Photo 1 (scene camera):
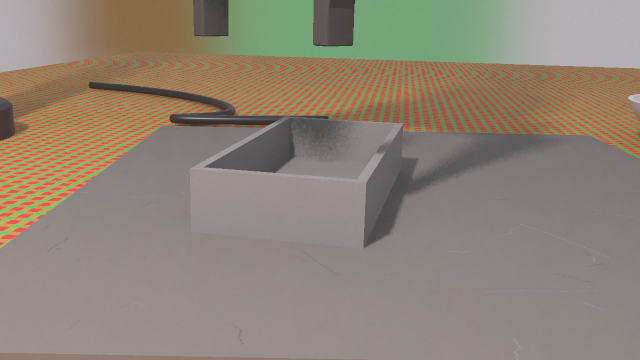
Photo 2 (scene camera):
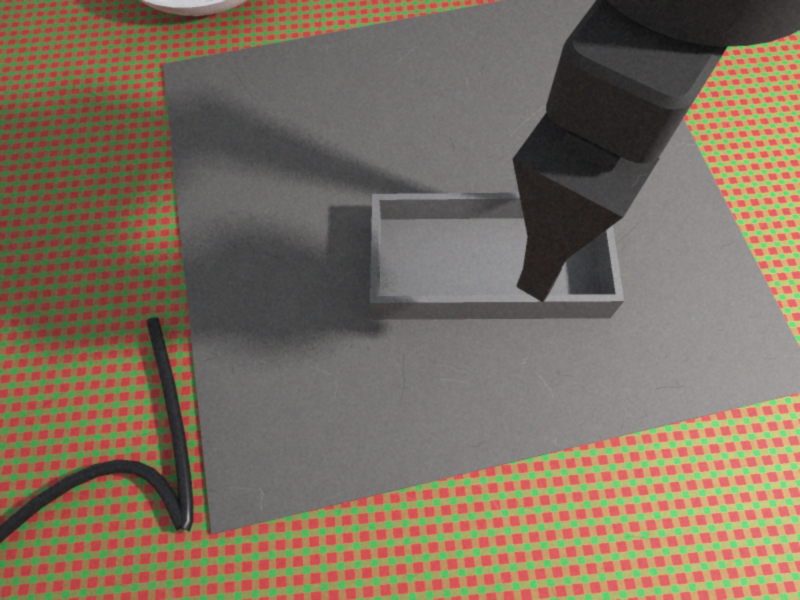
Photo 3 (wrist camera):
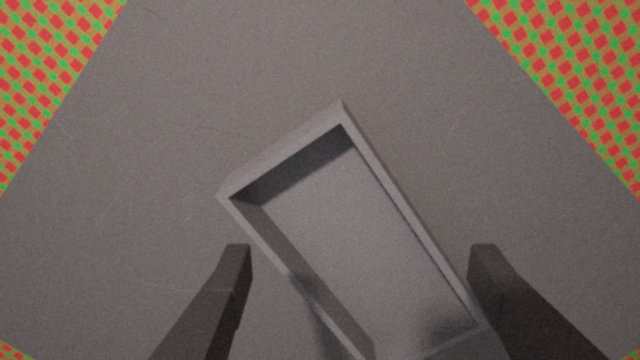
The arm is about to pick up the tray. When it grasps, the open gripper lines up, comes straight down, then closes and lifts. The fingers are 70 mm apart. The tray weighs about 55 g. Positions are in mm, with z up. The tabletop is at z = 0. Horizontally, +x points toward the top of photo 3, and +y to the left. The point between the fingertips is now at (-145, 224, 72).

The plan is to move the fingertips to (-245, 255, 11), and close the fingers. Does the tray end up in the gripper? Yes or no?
No

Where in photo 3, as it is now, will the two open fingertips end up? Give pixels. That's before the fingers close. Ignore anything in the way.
(229, 345) and (351, 346)

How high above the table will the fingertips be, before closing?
11 mm
